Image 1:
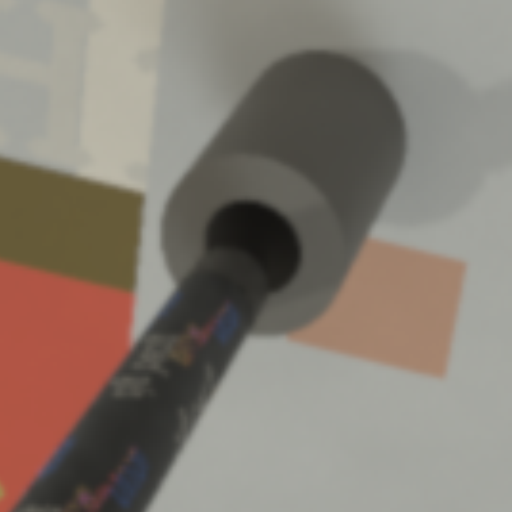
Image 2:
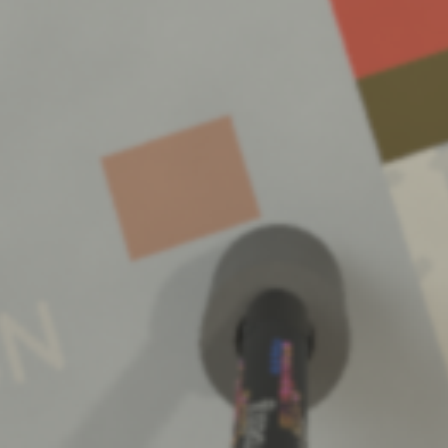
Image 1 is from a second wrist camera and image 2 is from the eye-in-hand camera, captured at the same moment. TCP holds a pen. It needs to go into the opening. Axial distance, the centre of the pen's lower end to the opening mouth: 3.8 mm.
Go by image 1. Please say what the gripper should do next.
Swing the pen's tail end 6° left and 9° down in the image, pivoting on its leading end. Shift the pen 2.2 mm right and 3.2 mm up in the image. Then guide it straight in.
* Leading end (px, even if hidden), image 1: [229, 285]
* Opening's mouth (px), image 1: [252, 248]
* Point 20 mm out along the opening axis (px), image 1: [209, 316]
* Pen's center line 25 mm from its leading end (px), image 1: [192, 342]
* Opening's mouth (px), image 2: [274, 340]
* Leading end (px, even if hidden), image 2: [276, 317]
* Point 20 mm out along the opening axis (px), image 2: [273, 369]
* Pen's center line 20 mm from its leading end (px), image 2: [273, 373]
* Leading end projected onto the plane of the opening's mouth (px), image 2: [277, 312]
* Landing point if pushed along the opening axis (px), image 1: [237, 273]
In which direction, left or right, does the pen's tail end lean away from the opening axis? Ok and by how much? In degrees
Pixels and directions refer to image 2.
1° left
